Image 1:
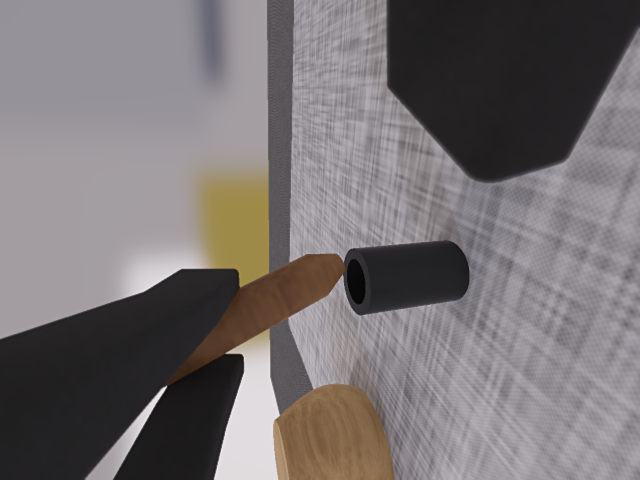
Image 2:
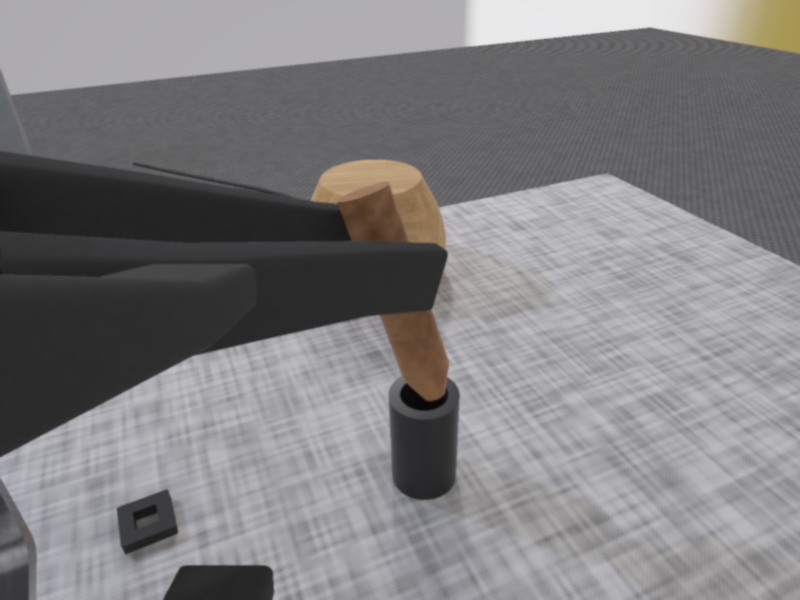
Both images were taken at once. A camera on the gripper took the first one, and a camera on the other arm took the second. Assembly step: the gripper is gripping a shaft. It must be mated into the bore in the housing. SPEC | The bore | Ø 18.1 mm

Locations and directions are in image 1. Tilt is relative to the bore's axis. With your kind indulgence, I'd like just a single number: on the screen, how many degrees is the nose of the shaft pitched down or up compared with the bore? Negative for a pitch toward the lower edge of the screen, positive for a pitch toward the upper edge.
+20.7°
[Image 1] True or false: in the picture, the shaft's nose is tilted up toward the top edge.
True
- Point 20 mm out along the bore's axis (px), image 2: [423, 351]
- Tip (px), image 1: [339, 262]
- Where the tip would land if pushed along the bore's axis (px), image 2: [434, 410]
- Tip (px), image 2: [434, 394]
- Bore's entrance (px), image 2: [424, 393]
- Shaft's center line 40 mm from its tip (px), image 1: [241, 314]
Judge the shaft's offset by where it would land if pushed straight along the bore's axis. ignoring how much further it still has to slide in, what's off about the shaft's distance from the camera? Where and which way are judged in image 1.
it's too close
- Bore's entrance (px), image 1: [355, 281]
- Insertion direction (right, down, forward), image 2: [0.02, 0.84, 0.54]
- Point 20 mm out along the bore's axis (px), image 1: [306, 287]
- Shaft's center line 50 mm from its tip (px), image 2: [388, 264]
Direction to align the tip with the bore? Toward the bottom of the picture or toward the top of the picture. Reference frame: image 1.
Down
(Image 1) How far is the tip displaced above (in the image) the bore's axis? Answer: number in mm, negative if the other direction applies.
+8
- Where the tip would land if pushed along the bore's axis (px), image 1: [358, 260]
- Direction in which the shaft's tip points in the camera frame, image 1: [0.84, -0.42, 0.34]
